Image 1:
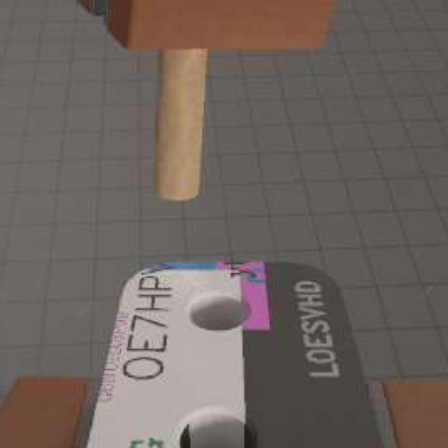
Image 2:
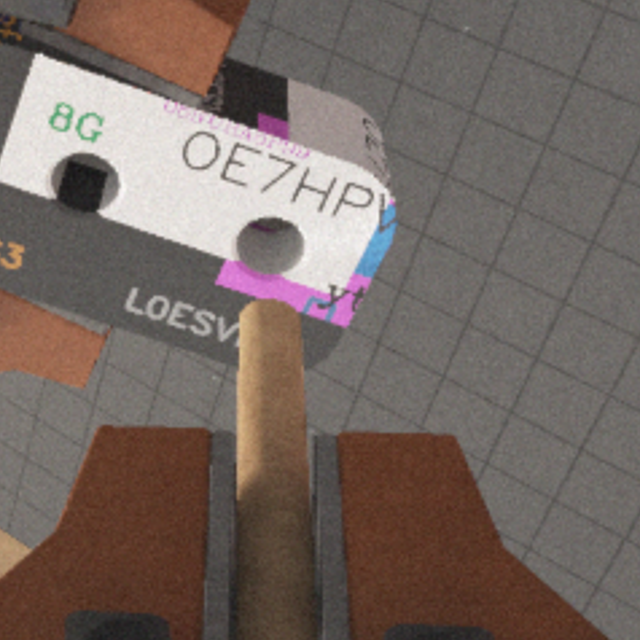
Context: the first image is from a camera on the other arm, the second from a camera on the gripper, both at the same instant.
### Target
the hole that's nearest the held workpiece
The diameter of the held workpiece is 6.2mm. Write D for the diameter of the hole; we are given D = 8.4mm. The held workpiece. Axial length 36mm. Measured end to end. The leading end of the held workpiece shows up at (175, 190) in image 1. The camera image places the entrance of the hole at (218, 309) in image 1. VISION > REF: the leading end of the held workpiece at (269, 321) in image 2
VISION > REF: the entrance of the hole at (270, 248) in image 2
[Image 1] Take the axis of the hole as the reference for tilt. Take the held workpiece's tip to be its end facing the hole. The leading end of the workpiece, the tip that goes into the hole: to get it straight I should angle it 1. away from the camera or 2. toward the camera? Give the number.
1

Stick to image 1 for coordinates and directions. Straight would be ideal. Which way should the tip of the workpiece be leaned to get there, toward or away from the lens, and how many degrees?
Away from the lens, 2°

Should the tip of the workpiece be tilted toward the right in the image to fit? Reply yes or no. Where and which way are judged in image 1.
yes

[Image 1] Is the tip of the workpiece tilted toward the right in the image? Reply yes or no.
no

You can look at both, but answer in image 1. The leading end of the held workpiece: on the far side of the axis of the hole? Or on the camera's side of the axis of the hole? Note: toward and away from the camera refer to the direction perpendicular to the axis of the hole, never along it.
Camera's side

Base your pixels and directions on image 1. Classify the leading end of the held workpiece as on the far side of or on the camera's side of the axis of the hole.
Camera's side

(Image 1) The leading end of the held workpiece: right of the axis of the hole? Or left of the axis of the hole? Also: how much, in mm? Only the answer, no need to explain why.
Left, 5 mm
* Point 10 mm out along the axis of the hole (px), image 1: (216, 249)
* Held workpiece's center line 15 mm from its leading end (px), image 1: (180, 81)
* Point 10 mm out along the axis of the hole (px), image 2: (271, 302)
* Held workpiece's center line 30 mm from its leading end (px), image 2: (276, 601)
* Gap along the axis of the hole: 20 mm
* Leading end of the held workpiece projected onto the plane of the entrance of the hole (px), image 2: (269, 208)
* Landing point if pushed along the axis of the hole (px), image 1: (181, 319)
